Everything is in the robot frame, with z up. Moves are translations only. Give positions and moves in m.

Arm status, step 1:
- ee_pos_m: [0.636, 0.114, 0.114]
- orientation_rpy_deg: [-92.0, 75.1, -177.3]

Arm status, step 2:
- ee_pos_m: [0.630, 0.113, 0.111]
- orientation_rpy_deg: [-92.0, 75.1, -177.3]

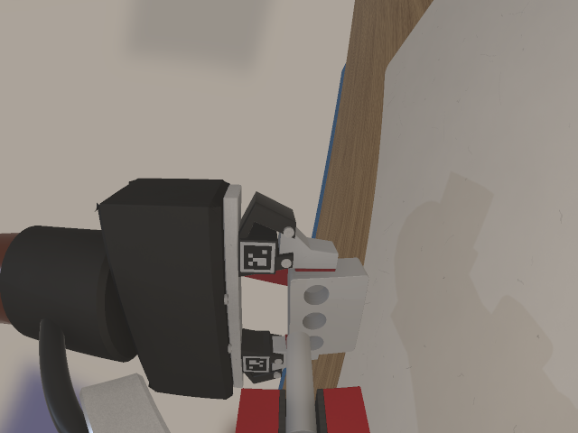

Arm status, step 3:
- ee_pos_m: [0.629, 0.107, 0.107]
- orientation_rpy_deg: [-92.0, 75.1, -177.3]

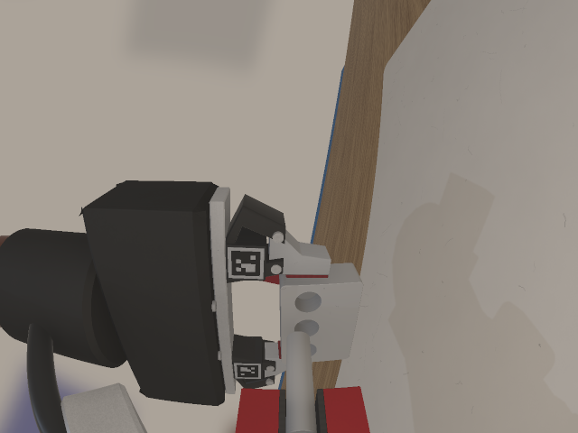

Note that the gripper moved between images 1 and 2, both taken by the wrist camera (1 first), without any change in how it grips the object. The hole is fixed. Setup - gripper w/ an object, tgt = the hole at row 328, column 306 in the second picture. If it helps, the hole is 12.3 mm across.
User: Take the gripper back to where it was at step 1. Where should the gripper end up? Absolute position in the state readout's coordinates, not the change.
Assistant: [0.636, 0.114, 0.114]
